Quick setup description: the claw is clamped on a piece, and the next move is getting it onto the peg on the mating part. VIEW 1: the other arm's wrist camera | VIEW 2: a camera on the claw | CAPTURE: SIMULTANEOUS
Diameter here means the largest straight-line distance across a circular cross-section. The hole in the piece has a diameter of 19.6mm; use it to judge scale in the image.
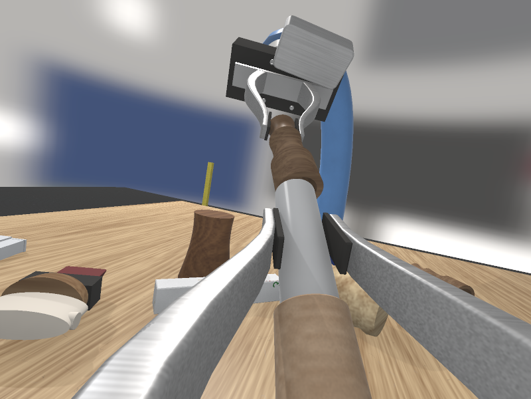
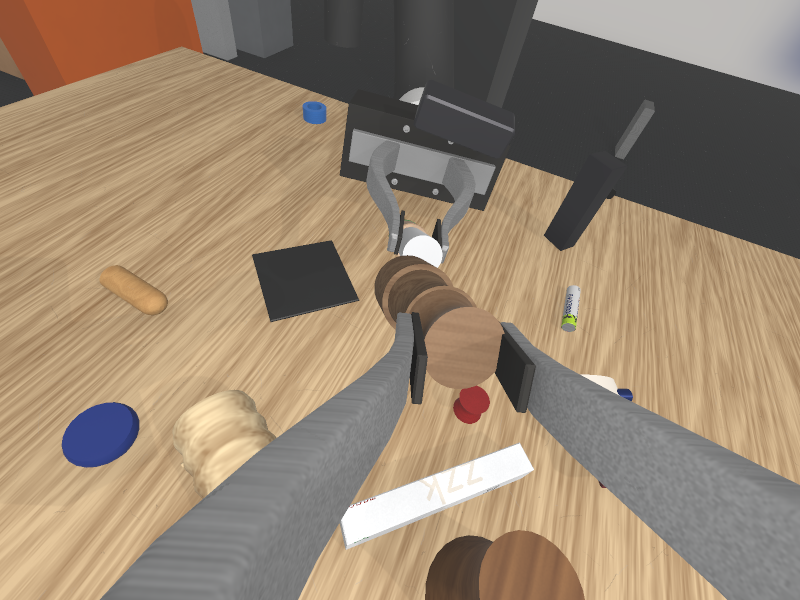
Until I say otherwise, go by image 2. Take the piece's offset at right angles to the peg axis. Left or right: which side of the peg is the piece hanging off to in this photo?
left

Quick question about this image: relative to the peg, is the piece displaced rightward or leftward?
It's displaced leftward.

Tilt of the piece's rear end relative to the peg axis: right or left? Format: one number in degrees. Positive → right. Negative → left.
+6

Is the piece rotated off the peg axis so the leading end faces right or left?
Left

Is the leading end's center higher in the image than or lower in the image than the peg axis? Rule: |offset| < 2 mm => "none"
Lower

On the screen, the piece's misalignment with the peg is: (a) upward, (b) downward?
(b) downward

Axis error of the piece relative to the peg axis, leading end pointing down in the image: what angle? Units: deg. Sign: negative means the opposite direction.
+1

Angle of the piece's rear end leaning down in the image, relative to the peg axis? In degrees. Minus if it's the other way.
-1

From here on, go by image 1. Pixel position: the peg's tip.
(294, 194)

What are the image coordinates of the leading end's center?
(299, 190)

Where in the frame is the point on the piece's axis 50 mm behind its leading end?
(285, 142)

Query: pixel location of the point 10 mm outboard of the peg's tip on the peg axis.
(293, 181)

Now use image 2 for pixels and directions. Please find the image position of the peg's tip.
(422, 255)

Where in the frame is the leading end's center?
(406, 287)

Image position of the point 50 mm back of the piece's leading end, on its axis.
(439, 322)

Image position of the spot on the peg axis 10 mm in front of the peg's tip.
(425, 258)

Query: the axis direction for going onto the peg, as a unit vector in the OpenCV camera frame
[-0.07, -0.26, 0.96]

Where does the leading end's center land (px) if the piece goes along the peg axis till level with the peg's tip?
(402, 278)

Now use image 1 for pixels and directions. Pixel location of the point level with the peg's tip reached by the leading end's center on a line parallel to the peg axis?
(303, 214)

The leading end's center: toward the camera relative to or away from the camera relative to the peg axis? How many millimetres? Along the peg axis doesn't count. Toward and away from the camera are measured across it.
Away, 13.9 mm
